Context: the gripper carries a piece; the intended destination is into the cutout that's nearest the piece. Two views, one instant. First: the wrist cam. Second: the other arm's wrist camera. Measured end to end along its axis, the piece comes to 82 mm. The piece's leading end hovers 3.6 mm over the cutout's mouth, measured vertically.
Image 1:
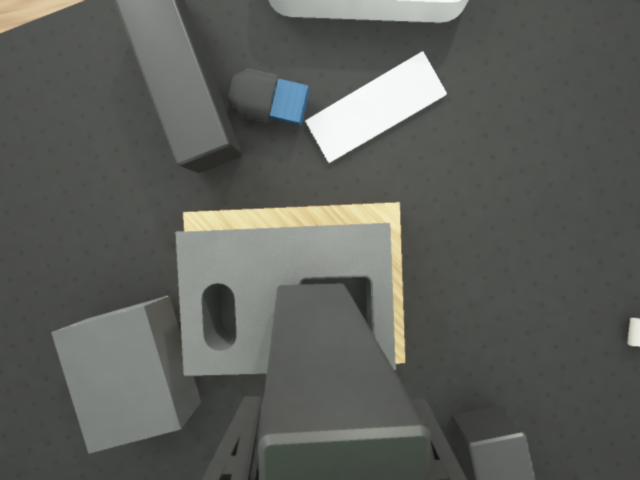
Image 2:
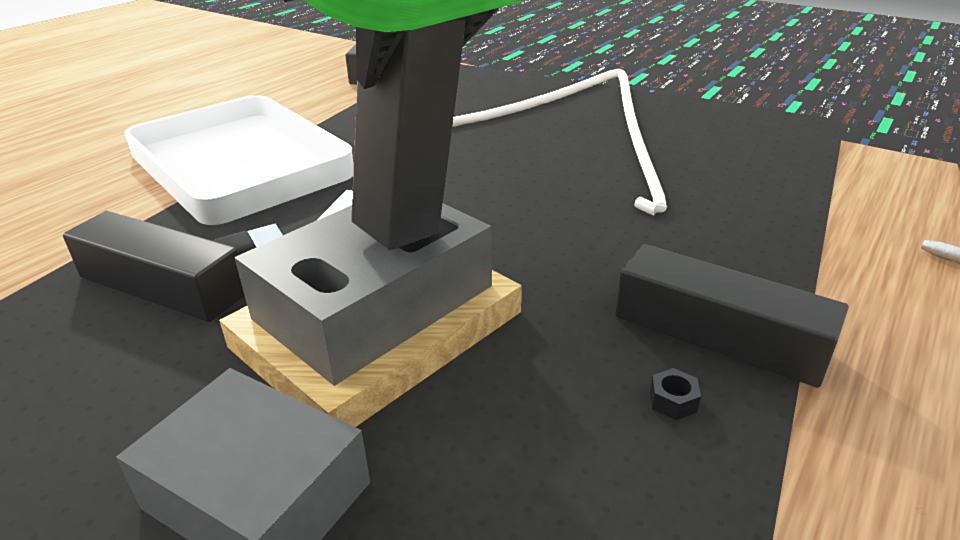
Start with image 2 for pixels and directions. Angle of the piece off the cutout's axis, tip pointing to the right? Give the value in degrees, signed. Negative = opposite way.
-9
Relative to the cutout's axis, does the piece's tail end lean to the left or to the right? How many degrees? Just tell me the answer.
9° right
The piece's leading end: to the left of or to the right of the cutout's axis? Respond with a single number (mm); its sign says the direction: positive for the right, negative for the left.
-7
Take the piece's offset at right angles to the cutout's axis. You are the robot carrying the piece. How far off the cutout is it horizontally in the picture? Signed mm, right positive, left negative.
-7 mm
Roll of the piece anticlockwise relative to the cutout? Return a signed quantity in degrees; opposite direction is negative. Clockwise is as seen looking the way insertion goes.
-2
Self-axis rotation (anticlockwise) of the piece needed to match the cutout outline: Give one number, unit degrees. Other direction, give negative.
2
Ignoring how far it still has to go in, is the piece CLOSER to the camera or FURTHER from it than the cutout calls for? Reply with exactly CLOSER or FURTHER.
CLOSER
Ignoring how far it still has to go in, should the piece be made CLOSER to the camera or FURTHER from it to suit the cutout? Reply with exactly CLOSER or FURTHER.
FURTHER
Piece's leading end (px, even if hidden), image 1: [311, 316]
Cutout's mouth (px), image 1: [336, 313]
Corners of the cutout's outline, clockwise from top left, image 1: [299, 279], [370, 276], [373, 347], [303, 349]
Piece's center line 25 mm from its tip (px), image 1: [316, 345]
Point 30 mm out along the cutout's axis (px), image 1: [337, 337]
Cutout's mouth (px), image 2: [413, 227]
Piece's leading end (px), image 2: [395, 228]
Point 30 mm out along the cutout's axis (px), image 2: [407, 158]
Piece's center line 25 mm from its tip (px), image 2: [400, 170]
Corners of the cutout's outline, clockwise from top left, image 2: [366, 228], [416, 204], [460, 225], [410, 252]
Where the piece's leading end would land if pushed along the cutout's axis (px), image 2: [396, 236]
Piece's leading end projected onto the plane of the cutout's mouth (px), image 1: [312, 314]
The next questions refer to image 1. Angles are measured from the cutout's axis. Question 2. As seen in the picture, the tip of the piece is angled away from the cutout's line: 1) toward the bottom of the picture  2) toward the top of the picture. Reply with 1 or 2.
2
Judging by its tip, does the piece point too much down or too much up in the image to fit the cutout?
up
